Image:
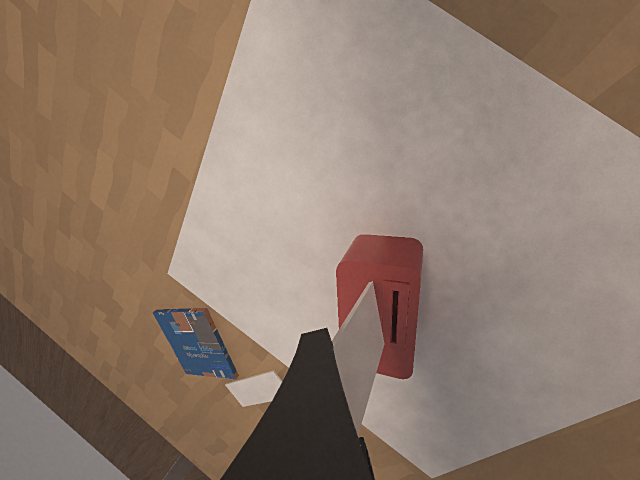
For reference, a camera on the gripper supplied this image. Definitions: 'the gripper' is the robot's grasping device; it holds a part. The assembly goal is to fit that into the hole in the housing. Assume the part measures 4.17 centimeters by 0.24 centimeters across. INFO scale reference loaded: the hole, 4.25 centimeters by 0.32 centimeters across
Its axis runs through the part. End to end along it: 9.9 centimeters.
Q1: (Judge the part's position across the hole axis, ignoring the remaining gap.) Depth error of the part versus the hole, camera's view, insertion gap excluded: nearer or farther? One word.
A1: nearer
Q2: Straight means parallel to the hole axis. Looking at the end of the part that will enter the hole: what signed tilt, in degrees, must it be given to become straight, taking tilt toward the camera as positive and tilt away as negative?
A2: 13°
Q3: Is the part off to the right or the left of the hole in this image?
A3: The left
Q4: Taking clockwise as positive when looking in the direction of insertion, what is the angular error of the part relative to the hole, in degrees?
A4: -13°
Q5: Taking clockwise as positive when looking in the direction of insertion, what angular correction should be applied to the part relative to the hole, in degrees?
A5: 13°
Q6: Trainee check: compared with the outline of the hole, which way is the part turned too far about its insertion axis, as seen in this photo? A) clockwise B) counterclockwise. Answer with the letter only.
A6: B
